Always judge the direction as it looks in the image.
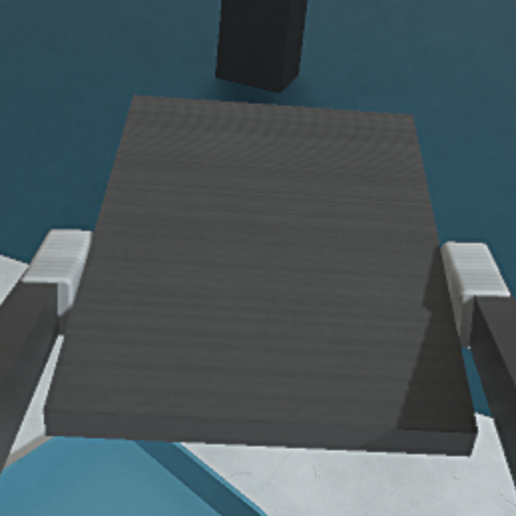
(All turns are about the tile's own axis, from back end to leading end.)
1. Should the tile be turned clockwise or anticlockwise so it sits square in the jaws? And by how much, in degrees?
Anticlockwise, 3°
